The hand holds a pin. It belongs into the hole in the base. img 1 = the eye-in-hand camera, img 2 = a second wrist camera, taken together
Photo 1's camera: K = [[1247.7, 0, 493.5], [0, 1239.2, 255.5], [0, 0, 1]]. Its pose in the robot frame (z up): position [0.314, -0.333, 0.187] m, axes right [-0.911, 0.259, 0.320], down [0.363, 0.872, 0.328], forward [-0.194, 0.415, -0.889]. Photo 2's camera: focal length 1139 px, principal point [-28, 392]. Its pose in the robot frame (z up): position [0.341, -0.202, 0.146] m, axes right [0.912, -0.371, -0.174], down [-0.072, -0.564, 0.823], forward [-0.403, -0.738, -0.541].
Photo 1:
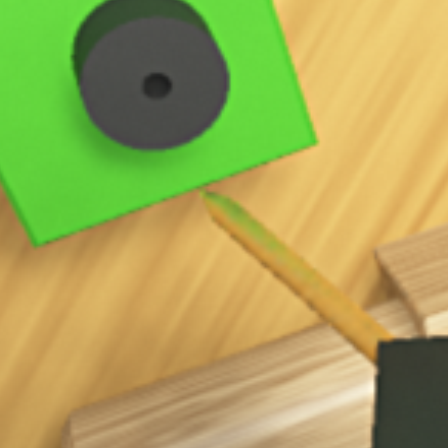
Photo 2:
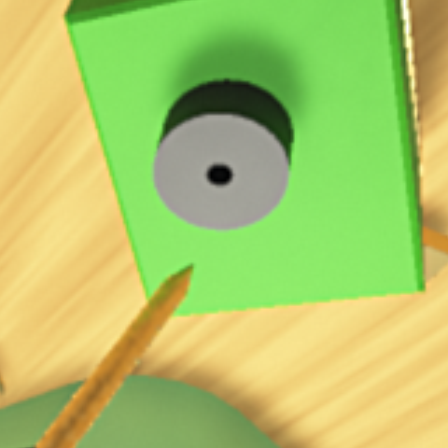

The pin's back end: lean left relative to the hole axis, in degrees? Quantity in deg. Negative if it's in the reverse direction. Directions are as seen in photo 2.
17
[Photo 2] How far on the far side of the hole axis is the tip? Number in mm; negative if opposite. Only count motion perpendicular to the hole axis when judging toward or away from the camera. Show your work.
Photo 2: tip at [192, 265], hole at [219, 174]
Photo 1: tip at [202, 191], hole at [156, 86]
Let g be the gap along the axis, d the offset away from photo 2's camera, and s the offset to the right in photo 2
s ≈ -1.1 mm
In photo 2 it looks 9.9 mm out along the axis: 0.54 g + 0.84 d + 0.01 s = 9.9
In photo 1 it looks 11.3 mm out along the axis: 0.43 g - 0.85 d - 0.31 s = 11.3
Solving: g = 21.5 mm, d = -2.0 mm
Answer: -2.0
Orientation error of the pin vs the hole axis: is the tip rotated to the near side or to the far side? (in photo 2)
near side
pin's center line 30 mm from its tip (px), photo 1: [369, 337]
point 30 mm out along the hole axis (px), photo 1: [208, 216]
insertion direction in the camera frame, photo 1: [-0.37, -0.52, 0.77]
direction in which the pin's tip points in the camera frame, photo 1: [-0.62, -0.45, 0.64]
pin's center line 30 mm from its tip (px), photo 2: [60, 440]
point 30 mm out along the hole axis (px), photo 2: [190, 329]
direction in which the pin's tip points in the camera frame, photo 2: [0.52, -0.61, 0.60]
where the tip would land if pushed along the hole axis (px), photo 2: [213, 159]
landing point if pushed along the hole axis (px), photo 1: [166, 101]
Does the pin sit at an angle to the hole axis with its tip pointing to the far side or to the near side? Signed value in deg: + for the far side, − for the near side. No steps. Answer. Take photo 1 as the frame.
-5
